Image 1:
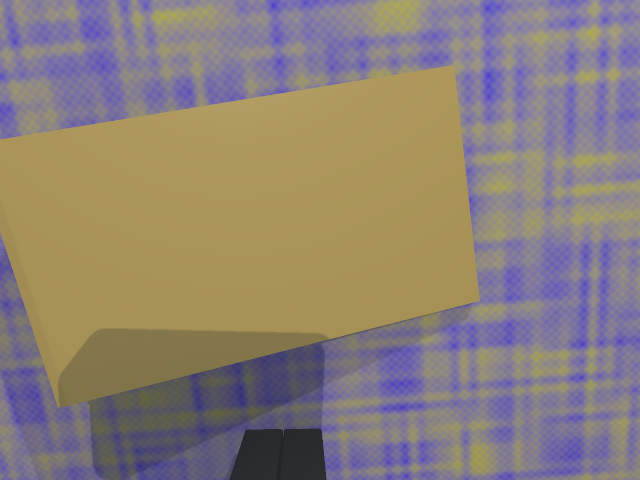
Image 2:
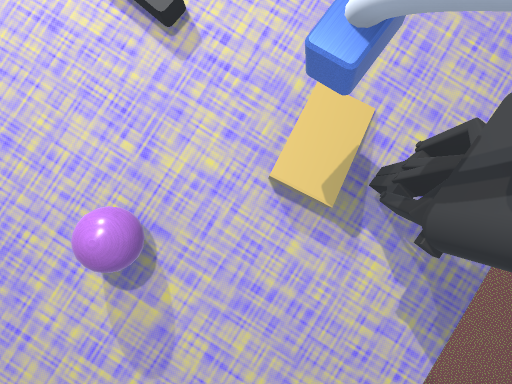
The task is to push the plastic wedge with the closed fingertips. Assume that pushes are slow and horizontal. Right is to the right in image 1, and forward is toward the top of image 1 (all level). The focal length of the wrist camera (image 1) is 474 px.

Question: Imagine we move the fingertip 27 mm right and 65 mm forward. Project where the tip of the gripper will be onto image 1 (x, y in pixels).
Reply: (407, 177)

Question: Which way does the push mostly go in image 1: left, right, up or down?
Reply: up

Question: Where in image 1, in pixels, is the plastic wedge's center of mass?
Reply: (210, 237)

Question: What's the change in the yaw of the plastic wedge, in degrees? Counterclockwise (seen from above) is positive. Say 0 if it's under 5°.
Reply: 38
